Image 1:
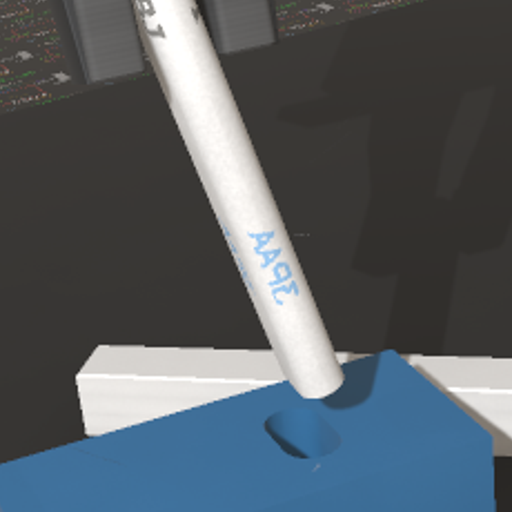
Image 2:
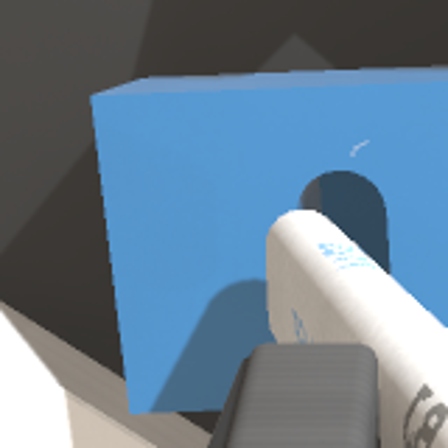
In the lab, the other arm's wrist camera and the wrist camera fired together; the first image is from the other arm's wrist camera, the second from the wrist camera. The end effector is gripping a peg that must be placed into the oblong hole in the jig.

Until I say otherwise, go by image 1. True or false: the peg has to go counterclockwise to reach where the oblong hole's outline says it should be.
True.
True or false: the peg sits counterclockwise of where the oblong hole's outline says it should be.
False.
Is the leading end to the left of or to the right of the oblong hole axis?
right
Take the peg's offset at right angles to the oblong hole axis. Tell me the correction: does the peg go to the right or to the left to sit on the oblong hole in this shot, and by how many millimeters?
To the left, 3.2 millimeters
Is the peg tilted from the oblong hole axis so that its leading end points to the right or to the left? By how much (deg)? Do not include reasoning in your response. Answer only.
14° right
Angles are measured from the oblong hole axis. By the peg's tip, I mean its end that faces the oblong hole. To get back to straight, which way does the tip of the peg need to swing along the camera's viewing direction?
Toward the camera
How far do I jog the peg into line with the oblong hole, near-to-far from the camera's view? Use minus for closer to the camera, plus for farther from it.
-3.3 mm
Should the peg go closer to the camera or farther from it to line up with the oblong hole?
Closer
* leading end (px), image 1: (312, 373)
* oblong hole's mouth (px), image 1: (302, 432)
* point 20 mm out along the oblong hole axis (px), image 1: (292, 343)
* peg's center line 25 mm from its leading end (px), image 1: (270, 270)
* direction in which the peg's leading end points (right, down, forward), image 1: [0.35, 0.76, 0.55]
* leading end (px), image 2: (304, 281)
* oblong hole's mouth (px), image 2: (344, 248)
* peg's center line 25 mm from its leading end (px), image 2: (339, 326)
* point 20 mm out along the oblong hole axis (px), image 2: (330, 280)
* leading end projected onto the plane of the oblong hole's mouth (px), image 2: (313, 263)
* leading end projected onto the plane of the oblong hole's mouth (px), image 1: (317, 422)
